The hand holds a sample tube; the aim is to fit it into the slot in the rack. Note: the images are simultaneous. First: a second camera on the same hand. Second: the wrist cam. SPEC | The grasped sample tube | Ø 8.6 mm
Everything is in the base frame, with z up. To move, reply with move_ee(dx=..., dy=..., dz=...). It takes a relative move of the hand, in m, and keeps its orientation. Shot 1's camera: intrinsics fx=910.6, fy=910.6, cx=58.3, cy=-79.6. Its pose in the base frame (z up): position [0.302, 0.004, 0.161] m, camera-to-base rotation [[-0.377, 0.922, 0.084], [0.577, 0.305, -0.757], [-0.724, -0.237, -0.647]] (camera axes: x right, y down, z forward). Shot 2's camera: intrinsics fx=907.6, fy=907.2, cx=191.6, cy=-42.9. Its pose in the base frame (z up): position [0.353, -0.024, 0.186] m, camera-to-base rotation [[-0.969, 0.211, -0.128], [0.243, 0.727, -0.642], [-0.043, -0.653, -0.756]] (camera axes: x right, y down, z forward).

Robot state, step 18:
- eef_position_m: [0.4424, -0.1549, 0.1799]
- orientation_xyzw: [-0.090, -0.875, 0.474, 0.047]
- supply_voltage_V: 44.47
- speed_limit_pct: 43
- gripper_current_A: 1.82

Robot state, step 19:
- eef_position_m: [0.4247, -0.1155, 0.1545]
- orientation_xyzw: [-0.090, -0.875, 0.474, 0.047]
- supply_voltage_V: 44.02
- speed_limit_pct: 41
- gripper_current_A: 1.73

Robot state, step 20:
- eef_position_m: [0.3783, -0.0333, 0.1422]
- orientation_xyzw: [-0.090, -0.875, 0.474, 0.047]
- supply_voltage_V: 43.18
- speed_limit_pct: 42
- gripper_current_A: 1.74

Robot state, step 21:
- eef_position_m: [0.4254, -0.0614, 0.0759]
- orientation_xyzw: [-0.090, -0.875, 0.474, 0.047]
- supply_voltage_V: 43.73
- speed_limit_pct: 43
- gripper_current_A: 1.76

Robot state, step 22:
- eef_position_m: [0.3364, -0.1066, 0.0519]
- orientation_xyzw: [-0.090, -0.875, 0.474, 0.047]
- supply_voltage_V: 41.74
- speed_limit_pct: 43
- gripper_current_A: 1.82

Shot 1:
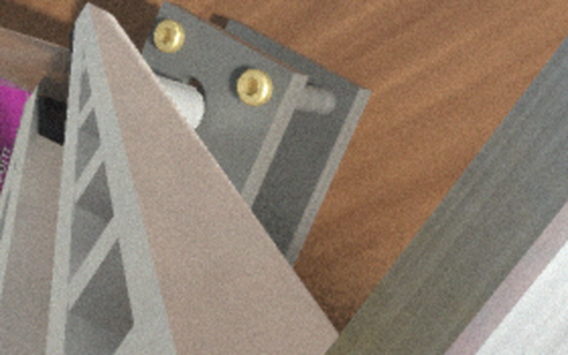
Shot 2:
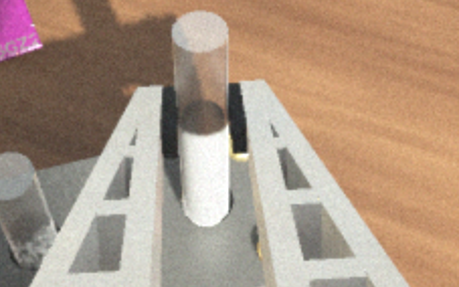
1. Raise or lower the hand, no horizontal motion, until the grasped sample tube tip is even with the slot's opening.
move_ee(dx=0.0000, dy=0.0000, dz=-0.0006)
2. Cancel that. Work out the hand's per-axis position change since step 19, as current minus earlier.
[-0.0883, 0.0089, -0.1026]
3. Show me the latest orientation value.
[-0.090, -0.875, 0.474, 0.047]
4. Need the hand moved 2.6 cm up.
move_ee(dx=0.0000, dy=0.0000, dz=0.0260)
